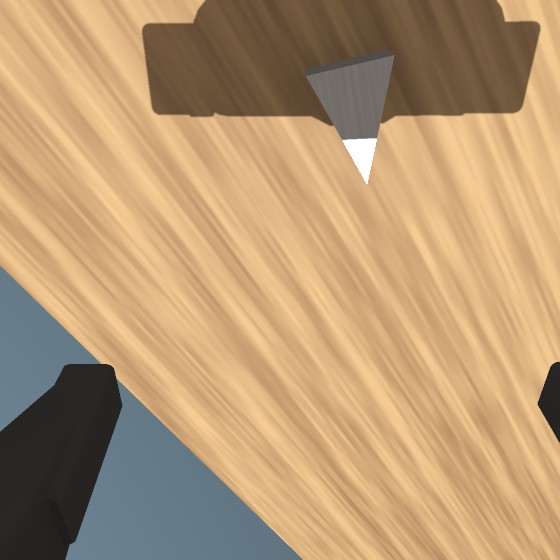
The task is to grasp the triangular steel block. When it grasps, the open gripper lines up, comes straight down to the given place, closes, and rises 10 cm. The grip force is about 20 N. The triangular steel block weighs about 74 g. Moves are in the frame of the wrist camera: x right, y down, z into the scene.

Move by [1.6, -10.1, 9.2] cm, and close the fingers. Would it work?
Yes
